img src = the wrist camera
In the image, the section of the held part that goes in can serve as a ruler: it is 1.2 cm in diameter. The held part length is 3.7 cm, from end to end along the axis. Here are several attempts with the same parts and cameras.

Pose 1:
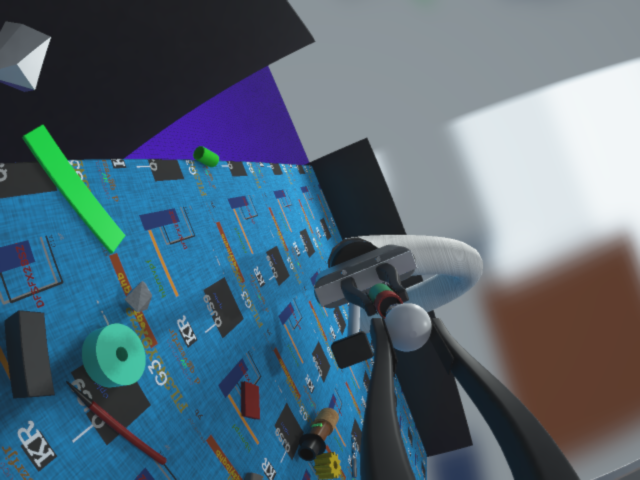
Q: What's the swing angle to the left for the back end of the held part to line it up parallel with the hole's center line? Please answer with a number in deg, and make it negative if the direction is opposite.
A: 0
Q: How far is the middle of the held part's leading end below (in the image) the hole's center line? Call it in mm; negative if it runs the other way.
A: 0
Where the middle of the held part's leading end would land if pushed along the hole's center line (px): (390, 307)
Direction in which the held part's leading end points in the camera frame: [0.02, -0.03, 1.00]

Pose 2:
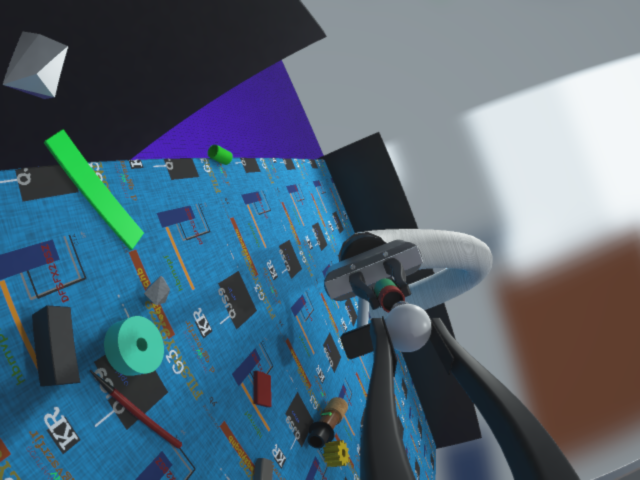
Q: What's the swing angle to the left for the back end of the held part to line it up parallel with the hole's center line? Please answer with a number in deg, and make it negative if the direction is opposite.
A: -4
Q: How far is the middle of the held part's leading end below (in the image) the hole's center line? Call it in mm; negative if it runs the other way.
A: -1
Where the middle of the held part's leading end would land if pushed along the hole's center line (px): (393, 299)
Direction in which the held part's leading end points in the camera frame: [0.13, -0.10, 0.99]

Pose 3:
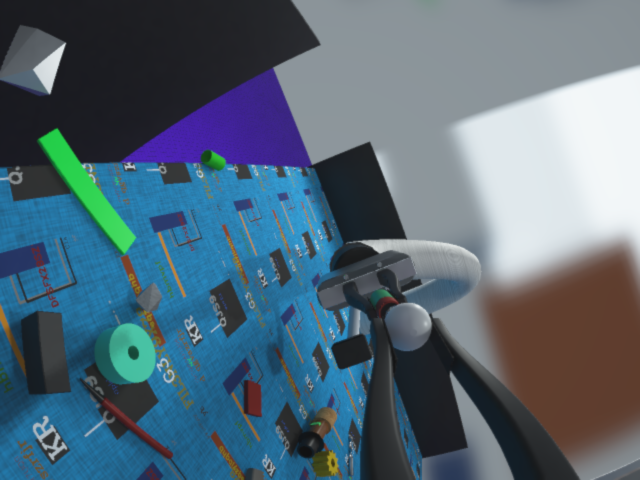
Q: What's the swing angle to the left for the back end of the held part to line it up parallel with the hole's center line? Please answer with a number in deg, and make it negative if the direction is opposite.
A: 0
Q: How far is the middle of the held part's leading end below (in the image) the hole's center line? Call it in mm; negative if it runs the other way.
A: -5
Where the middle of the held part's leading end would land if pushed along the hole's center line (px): (386, 304)
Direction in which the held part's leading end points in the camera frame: [0.01, 0.02, 1.00]

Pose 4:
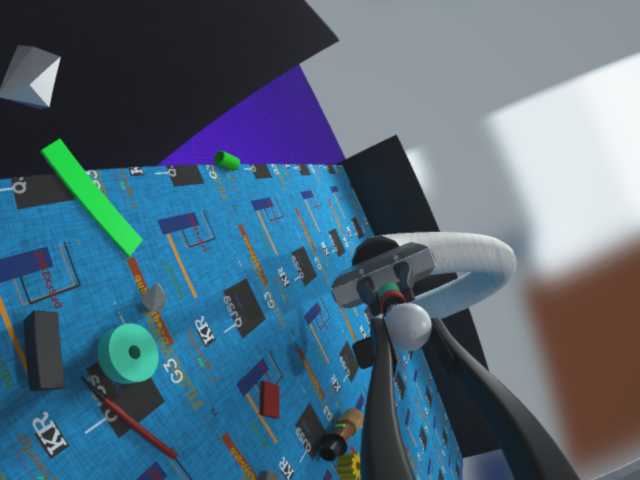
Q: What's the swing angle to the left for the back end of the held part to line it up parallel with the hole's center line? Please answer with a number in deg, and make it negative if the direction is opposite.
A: +7
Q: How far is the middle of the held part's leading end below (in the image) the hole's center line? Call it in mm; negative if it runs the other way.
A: +1
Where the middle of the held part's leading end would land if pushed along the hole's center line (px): (394, 309)
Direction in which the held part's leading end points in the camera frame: [0.02, -0.03, 1.00]

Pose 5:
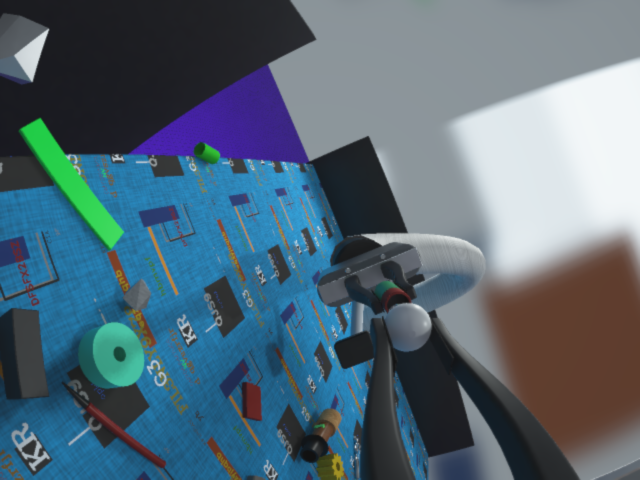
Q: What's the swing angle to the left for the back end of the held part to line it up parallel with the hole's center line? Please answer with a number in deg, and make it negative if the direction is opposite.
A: -2
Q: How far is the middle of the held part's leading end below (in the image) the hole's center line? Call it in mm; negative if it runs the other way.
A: +3
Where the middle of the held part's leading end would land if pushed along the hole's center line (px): (394, 310)
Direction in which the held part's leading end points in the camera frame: [0.06, -0.02, 1.00]

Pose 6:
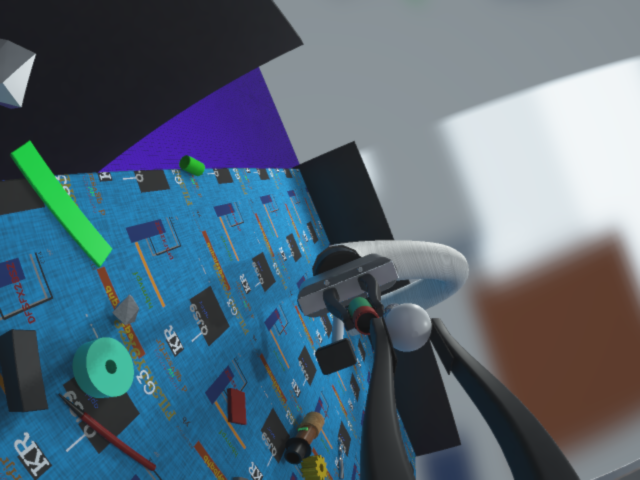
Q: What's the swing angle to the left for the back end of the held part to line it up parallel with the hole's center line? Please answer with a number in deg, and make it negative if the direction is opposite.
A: +2
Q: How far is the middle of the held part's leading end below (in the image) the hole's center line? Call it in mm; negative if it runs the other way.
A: -11
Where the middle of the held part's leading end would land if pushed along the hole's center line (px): (384, 304)
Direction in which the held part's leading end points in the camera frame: [-0.05, -0.04, 1.00]
